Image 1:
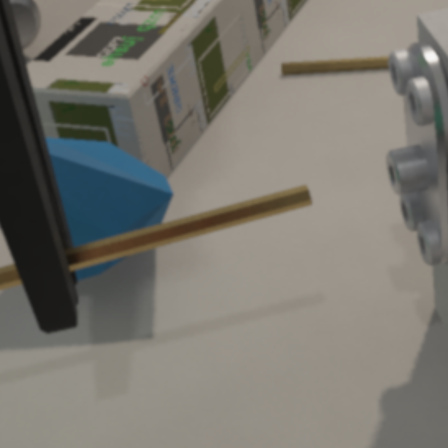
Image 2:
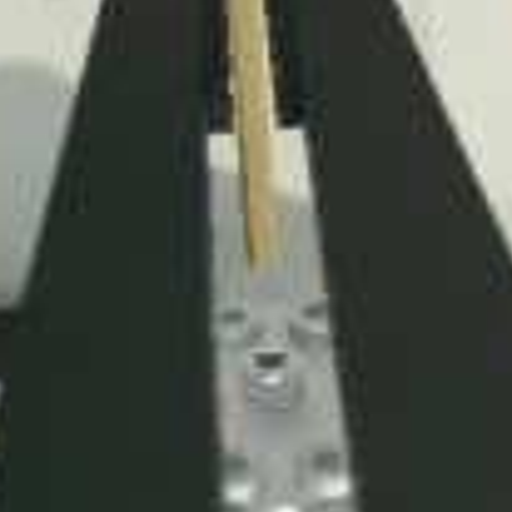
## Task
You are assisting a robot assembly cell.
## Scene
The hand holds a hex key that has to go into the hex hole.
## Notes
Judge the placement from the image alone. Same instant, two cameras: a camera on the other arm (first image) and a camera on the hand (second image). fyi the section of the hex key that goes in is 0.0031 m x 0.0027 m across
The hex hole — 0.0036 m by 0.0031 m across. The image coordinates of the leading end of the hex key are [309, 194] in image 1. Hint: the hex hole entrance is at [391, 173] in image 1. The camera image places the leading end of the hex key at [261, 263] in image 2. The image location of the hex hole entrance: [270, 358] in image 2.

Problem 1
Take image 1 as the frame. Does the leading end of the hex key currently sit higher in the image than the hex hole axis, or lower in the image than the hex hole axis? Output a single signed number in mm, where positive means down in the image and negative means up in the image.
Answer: 0.5

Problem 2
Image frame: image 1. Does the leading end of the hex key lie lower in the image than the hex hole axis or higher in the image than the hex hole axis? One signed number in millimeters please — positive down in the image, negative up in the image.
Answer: 0.5

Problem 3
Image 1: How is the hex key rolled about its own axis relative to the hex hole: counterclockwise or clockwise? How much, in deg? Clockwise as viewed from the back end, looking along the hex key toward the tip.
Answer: Hard to tell from this view: probably between 14 deg clockwise and 22 deg counterclockwise. A closer look or another angle would help.

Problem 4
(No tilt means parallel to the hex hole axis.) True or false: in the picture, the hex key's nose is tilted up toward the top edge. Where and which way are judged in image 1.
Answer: True

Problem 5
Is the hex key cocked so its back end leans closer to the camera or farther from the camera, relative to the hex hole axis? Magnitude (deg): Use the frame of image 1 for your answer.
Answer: Farther, 3 deg
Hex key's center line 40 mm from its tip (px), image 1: [31, 270]
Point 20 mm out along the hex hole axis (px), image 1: [256, 202]
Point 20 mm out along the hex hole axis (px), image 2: [256, 204]
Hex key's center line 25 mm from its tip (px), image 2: [246, 40]
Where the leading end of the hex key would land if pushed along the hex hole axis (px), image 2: [270, 355]
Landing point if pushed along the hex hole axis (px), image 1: [392, 176]

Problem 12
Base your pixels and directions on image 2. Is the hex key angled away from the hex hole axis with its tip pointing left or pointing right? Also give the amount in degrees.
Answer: Left, 1 deg

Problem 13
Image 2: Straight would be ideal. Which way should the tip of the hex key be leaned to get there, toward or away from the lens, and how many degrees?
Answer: Away from the lens, 4°

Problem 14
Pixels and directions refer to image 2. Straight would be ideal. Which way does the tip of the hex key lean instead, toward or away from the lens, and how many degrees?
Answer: Toward the lens, 4°
